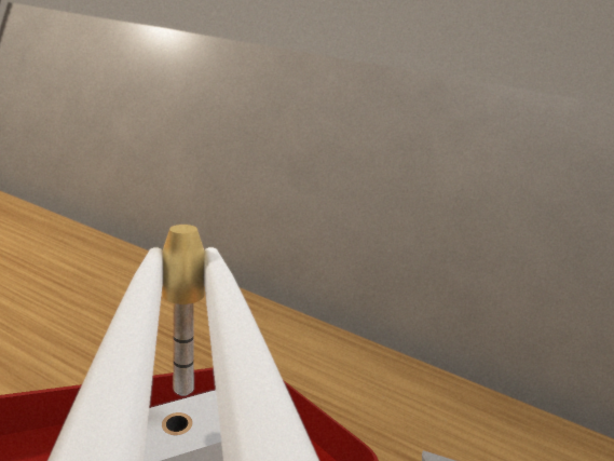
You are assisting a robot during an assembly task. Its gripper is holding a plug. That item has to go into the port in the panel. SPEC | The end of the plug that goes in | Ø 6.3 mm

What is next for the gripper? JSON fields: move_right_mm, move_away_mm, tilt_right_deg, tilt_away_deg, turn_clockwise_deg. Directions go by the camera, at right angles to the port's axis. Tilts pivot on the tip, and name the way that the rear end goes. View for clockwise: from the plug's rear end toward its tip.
{"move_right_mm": -2.6, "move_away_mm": 0.2, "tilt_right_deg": -4, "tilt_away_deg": 1, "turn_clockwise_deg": 0}
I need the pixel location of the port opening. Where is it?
x=177, y=423
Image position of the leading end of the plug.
x=183, y=390
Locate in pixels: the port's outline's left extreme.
x=165, y=424
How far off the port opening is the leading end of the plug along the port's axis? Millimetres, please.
9.9 mm
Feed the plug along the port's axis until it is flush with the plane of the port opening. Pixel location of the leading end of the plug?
x=185, y=423
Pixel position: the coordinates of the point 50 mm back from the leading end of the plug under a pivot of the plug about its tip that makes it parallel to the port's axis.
x=173, y=229
